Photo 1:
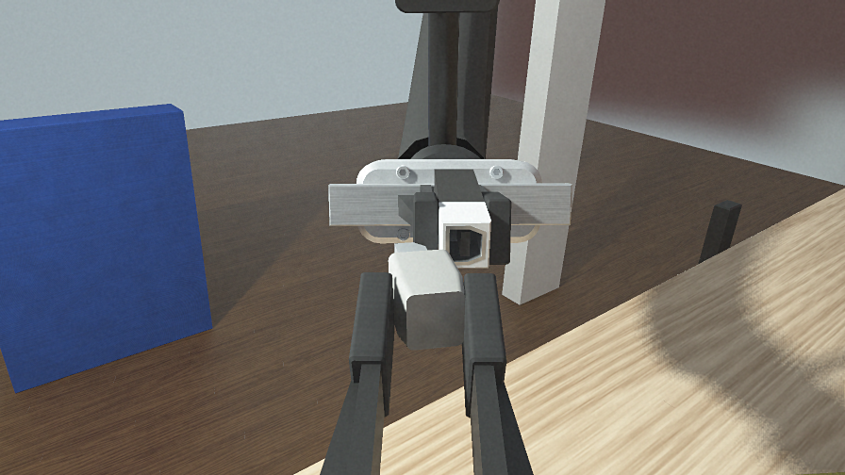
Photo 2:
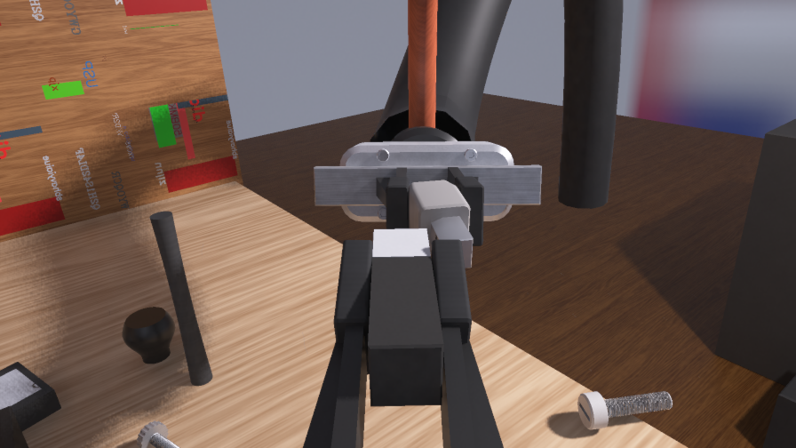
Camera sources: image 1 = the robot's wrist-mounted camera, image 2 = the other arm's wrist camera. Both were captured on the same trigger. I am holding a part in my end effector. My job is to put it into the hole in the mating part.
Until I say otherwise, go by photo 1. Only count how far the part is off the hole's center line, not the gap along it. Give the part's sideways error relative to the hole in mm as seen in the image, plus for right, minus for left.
-13.4 mm
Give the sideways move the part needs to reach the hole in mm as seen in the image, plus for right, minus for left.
+13.4 mm
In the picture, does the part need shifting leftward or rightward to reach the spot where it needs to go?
It needs shifting rightward.
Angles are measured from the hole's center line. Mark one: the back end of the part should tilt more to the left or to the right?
left
